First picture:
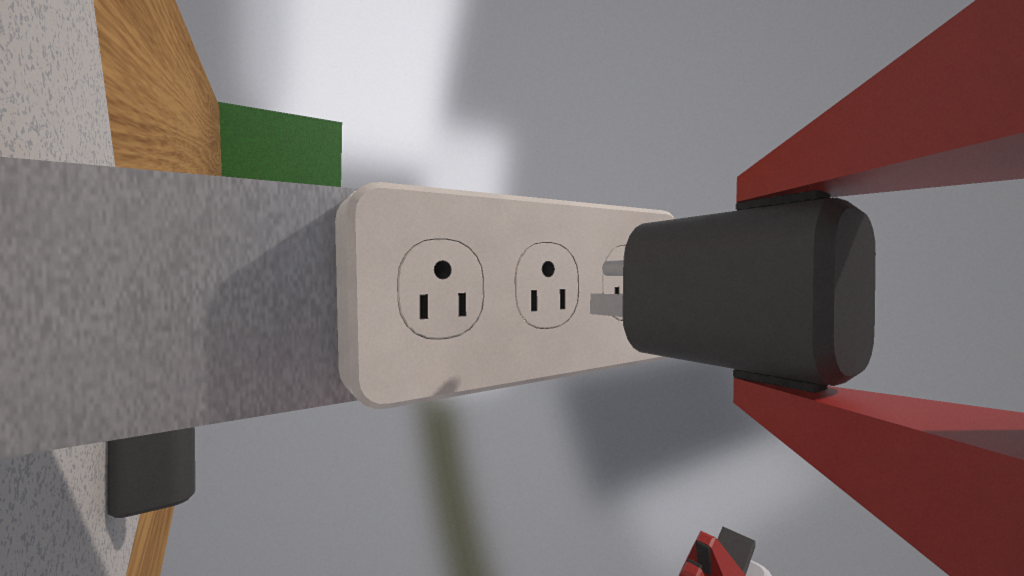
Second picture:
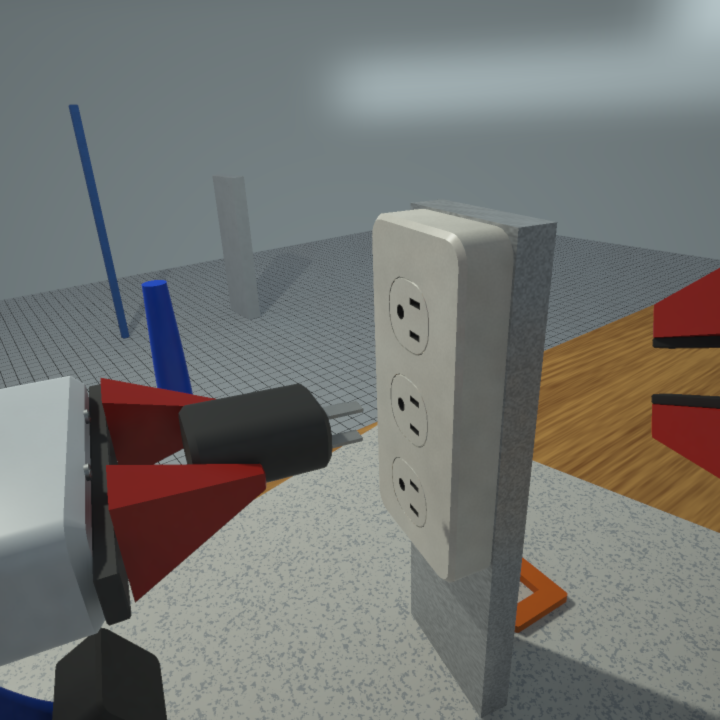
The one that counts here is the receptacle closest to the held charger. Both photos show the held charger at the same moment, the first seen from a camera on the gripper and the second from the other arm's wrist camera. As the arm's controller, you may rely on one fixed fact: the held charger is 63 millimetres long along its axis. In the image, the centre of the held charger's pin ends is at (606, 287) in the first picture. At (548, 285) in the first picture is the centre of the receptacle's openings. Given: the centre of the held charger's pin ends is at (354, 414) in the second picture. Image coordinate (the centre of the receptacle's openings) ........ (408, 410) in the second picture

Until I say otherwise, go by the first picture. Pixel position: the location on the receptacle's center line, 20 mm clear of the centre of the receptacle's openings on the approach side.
(586, 286)
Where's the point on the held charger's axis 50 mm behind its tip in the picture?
(779, 290)
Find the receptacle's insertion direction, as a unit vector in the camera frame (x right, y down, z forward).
[-0.52, 0.00, 0.85]
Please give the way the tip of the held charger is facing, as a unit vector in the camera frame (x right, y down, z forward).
[-0.55, -0.01, 0.84]
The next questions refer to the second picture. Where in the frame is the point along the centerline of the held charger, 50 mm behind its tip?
(225, 443)
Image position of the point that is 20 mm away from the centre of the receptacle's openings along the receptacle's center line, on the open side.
(363, 422)
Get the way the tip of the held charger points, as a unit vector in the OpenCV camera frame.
[0.92, -0.17, 0.37]
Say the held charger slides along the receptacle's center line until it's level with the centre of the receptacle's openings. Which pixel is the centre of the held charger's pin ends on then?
(408, 400)
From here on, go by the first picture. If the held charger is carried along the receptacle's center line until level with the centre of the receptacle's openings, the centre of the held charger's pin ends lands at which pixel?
(558, 286)
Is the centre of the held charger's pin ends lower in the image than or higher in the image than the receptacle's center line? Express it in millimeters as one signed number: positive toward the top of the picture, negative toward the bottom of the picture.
0
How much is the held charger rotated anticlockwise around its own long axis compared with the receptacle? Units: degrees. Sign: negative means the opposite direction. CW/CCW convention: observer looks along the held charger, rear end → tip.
-2
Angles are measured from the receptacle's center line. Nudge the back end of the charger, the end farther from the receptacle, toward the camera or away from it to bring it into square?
Toward the camera
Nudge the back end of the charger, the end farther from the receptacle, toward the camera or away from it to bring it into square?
Toward the camera
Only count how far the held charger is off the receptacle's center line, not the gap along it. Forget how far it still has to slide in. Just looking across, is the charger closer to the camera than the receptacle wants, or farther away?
farther away
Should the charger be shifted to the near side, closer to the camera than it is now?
Yes
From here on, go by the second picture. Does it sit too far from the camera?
No.
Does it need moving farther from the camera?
Yes.
